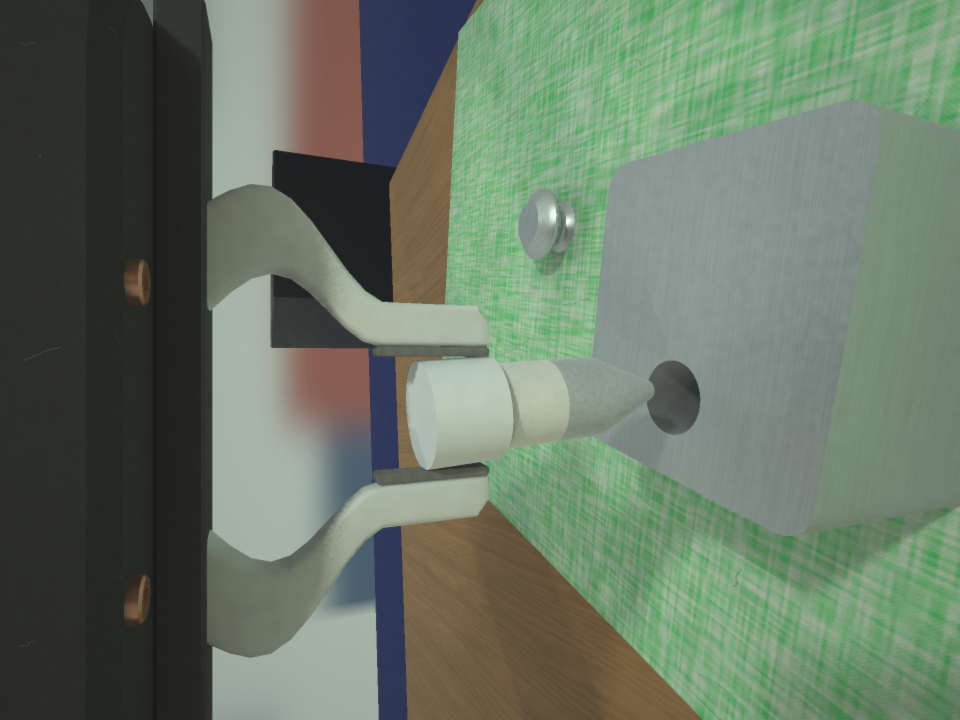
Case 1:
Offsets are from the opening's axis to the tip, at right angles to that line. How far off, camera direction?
5.9 mm too close to the camera.

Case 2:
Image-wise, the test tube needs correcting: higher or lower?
Lower

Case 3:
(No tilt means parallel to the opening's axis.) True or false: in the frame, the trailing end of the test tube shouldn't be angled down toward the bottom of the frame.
True

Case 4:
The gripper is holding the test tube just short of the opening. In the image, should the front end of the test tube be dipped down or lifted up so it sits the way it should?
down

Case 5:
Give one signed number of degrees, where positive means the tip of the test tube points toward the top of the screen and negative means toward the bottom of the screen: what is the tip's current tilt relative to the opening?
3.8
